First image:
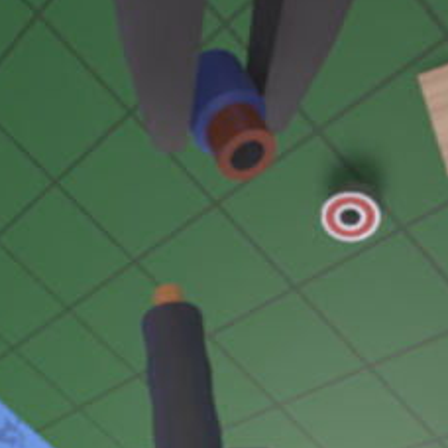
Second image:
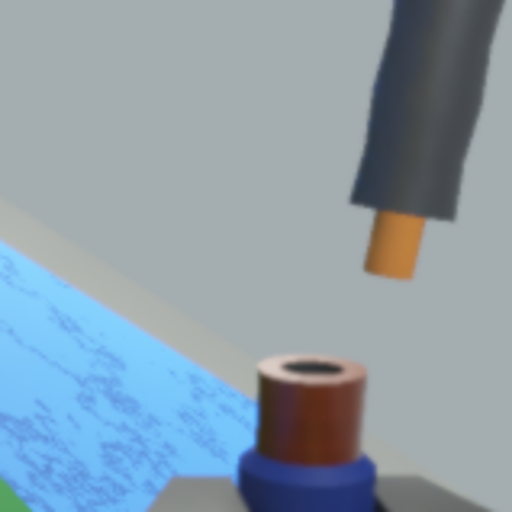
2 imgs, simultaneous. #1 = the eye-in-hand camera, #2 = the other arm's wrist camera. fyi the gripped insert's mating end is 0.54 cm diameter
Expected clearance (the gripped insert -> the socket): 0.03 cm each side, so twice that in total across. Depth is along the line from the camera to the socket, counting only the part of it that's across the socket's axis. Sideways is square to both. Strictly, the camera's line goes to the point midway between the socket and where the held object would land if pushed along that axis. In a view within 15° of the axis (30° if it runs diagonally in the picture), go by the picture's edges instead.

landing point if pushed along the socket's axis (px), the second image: [384, 309]
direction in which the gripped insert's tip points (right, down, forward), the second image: [-0.16, 0.96, 0.24]
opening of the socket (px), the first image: [247, 155]
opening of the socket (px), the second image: [312, 368]
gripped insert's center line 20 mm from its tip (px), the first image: [179, 378]
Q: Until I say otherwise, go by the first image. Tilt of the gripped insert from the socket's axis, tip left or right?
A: right
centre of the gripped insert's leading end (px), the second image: [387, 275]
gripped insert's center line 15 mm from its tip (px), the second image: [417, 137]
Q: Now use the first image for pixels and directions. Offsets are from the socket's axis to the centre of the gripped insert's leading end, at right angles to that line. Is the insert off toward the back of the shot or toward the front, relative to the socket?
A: Toward the back
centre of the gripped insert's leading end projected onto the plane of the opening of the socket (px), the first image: [162, 279]
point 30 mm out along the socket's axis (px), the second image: [332, 31]
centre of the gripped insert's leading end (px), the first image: [167, 293]
